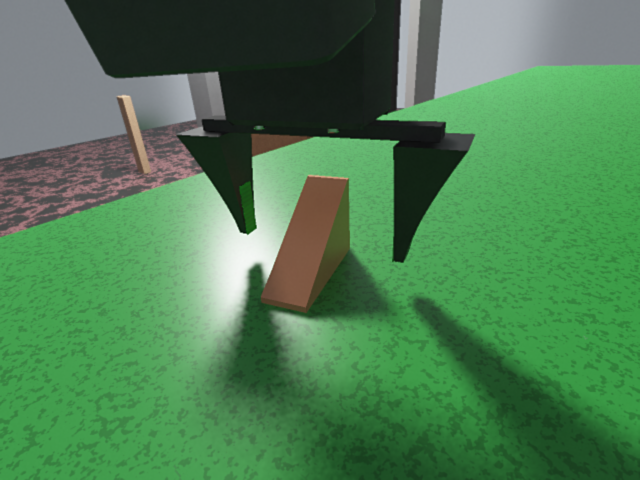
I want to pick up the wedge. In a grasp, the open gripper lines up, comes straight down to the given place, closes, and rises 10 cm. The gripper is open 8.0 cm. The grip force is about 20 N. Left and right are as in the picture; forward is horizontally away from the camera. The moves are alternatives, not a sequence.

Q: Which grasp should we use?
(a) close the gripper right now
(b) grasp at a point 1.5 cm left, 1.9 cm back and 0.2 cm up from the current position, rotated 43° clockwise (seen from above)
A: (a)

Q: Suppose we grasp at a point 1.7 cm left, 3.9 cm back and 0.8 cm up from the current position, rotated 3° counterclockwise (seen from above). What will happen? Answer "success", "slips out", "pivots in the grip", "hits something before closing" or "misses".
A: misses

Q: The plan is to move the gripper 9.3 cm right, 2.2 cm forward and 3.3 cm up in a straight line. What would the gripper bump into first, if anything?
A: The wedge

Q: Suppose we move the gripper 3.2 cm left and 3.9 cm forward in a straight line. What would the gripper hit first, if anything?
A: The wedge

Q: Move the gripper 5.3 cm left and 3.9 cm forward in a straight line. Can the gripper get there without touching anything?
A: No.

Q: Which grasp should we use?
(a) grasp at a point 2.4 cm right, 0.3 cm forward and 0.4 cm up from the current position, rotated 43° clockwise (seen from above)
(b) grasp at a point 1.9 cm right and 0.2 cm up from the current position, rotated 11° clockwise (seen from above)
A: (b)

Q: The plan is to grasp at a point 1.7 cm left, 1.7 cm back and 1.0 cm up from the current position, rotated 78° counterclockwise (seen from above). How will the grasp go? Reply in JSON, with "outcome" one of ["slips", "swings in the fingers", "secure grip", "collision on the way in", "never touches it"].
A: {"outcome": "collision on the way in"}

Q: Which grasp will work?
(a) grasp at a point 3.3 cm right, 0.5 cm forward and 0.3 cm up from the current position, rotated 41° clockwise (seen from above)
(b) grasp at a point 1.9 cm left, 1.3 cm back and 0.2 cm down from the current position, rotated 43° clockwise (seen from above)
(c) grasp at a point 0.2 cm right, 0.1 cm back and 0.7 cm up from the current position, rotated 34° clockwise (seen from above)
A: (c)
